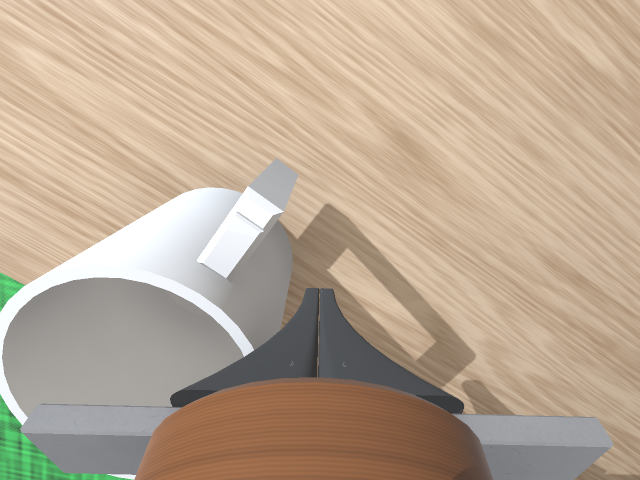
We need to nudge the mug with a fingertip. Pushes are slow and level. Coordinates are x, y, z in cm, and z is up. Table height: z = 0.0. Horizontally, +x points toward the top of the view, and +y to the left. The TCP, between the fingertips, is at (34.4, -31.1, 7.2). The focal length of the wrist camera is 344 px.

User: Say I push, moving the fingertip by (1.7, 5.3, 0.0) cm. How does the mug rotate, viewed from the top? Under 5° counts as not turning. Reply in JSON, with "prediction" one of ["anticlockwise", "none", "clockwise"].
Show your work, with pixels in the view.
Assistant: The push goes from (319, 293) to (152, 246).
In the view, it goes mostly left.
The center of mass is at (201, 286). Projected to the push's height, it's at (171, 329).
The push's line passes above the center of mass.
Pushing left, above the center of mass, turns it counterclockwise.
Answer: {"prediction": "anticlockwise"}

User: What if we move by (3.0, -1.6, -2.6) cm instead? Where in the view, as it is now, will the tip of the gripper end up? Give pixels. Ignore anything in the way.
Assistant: (364, 188)

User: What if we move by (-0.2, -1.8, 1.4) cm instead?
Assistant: (380, 324)
